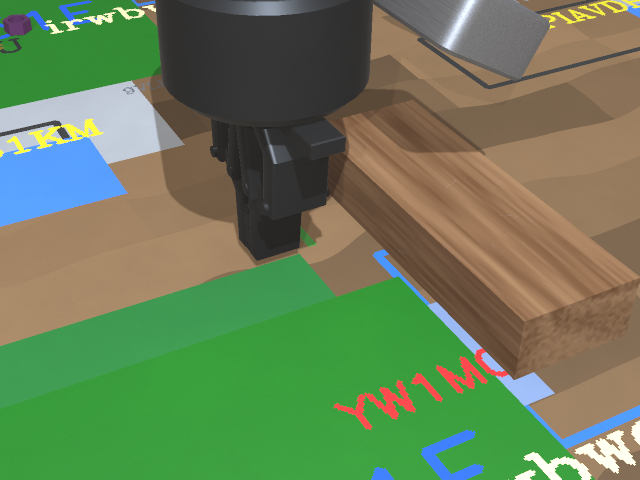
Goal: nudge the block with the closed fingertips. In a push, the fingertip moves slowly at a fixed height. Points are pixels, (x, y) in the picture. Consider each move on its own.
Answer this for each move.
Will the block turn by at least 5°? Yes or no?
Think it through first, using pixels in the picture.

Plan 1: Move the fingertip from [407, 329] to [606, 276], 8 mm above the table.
Center of mass: [456, 221]
Looking along the push, its line passes 45 mm right of the center of mass.
Pushing on the right turns it counterclockwise.
Answer: Yes

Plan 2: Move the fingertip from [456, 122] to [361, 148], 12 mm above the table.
Center of mass: [456, 221]
Looking along the push, its line passes 66 mm right of the center of mass.
Pushing on the right turns it counterclockwise.
Answer: Yes

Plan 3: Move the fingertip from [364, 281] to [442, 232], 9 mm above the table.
Center of mass: [456, 221]
Looking along the push, its line passes 2 mm left of the center of mass.
That leaves almost no lever to turn it.
Answer: No

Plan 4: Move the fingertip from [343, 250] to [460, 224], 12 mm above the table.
Center of mass: [456, 221]
Looking along the push, its line passes 1 mm right of the center of mass.
That leaves almost no lever to turn it.
Answer: No

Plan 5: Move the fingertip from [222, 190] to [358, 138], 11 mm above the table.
Center of mass: [456, 221]
Looking along the push, its line passes 73 mm left of the center of mass.
Pushing on the left turns it clockwise.
Answer: Yes

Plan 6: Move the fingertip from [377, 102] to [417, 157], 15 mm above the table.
Center of mass: [456, 221]
Looking along the push, its line passes 1 mm left of the center of mass.
That leaves almost no lever to turn it.
Answer: No

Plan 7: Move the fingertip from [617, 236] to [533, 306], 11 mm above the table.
Center of mass: [456, 221]
Looking along the push, its line passes 49 mm left of the center of mass.
Pushing on the left turns it clockwise.
Answer: Yes

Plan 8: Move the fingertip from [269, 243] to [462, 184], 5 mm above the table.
Center of mass: [456, 221]
Looking along the push, its line passes 30 mm left of the center of mass.
Pushing on the left turns it clockwise.
Answer: Yes
